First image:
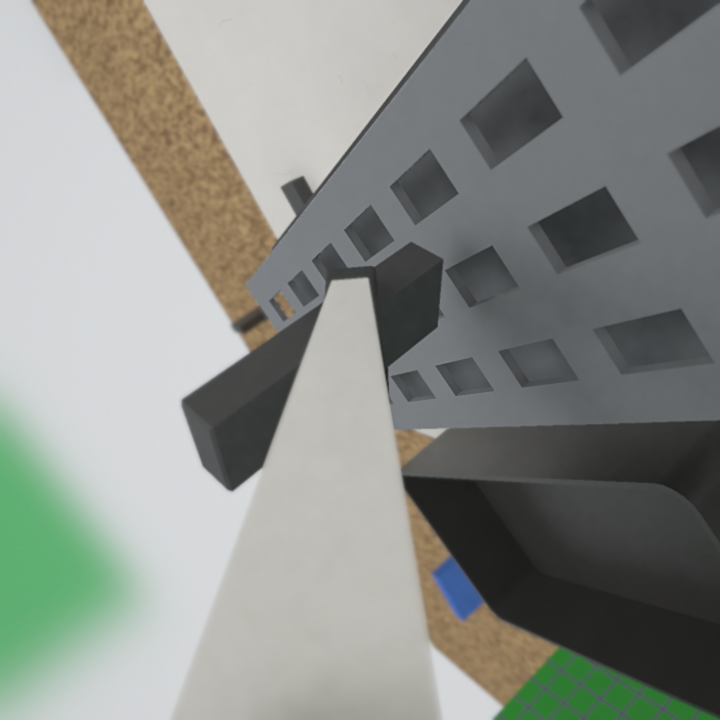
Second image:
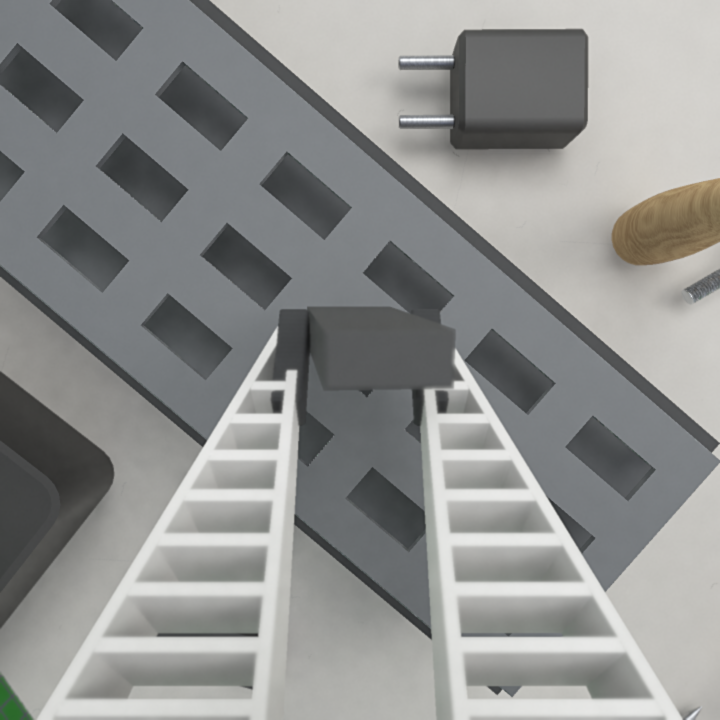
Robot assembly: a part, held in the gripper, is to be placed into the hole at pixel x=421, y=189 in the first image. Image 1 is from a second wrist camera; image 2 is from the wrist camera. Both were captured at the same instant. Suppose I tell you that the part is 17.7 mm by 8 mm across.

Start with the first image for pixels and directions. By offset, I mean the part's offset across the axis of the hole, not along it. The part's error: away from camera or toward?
Away from the camera.
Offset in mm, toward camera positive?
-4.3 mm
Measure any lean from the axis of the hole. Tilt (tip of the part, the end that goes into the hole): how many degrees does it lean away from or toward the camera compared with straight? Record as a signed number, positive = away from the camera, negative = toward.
9°
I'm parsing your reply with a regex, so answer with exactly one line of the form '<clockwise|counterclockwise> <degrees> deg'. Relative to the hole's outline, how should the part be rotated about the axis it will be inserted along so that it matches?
clockwise 41 deg
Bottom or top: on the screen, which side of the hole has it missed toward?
bottom
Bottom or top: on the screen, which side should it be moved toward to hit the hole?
top
